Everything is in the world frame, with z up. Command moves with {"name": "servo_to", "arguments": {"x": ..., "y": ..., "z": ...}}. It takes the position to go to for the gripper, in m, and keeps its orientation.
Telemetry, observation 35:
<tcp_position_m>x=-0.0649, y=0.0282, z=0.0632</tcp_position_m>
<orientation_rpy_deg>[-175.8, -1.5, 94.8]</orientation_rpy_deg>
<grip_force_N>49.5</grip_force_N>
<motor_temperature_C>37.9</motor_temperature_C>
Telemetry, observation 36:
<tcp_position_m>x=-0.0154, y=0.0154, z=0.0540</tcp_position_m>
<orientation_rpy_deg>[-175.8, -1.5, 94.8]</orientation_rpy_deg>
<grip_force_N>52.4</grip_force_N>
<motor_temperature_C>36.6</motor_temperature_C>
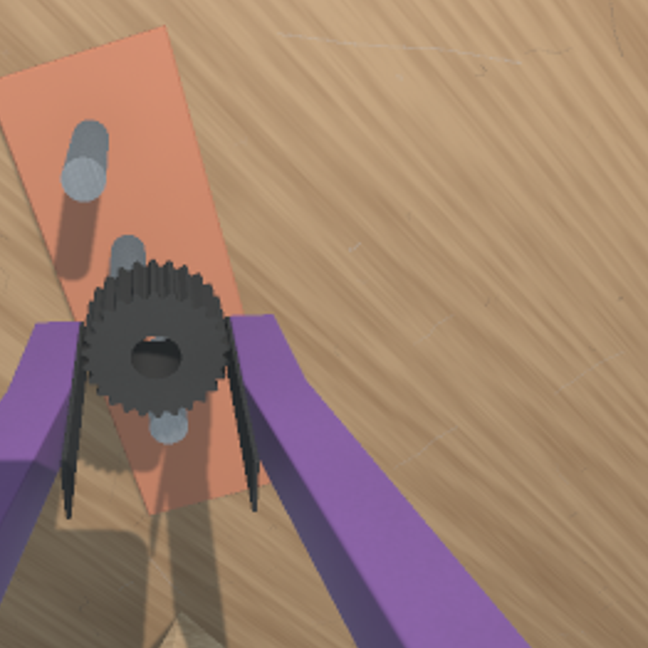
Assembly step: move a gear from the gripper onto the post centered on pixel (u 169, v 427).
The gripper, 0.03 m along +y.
{"name": "servo_to", "arguments": {"x": -0.0154, "y": 0.0454, "z": 0.0540}}
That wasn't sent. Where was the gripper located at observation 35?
x=-0.0649, y=0.0282, z=0.0632
